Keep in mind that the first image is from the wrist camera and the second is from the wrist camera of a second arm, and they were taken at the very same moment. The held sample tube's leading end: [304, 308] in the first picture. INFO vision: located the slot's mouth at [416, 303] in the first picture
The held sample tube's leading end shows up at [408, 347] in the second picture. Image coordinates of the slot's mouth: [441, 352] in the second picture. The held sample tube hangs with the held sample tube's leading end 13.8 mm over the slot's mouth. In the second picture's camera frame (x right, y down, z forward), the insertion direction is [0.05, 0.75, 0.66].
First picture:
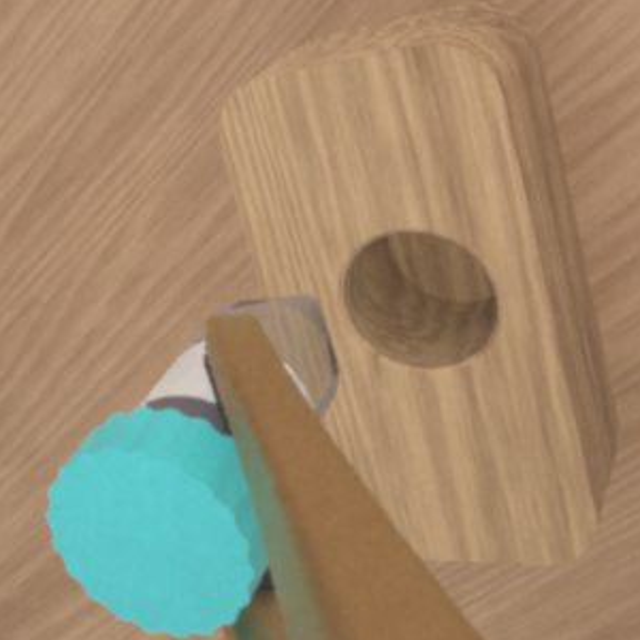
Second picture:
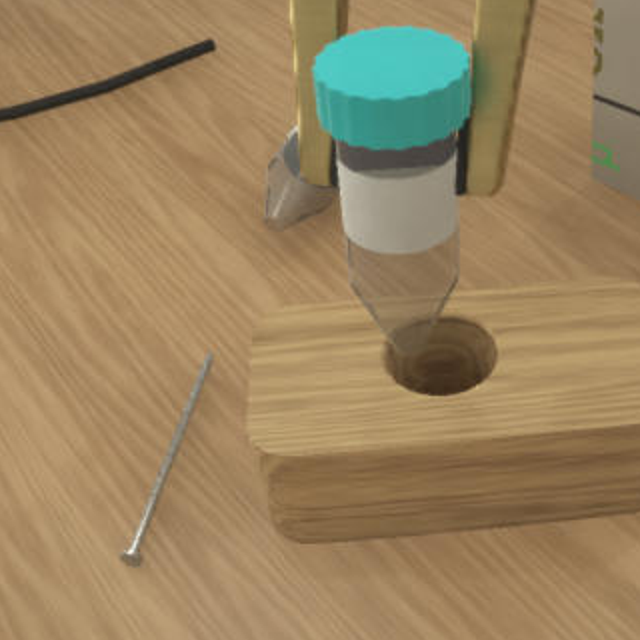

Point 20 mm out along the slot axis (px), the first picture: [380, 359]
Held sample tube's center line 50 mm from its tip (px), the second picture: [394, 121]
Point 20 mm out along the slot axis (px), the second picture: [435, 279]
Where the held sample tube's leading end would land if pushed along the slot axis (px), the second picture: [414, 397]
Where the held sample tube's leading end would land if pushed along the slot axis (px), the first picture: [332, 273]
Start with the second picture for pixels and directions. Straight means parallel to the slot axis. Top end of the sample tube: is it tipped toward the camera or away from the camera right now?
away
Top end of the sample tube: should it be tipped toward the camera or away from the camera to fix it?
toward
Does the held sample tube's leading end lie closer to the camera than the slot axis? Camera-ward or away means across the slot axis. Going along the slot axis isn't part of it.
Yes
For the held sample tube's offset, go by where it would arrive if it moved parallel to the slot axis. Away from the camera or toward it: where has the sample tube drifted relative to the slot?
Toward it
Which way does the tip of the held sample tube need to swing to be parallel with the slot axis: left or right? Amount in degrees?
Right, 2°
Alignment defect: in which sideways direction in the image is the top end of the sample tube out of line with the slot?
Right
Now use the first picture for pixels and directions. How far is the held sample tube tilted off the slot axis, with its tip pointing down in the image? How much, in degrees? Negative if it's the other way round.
-1
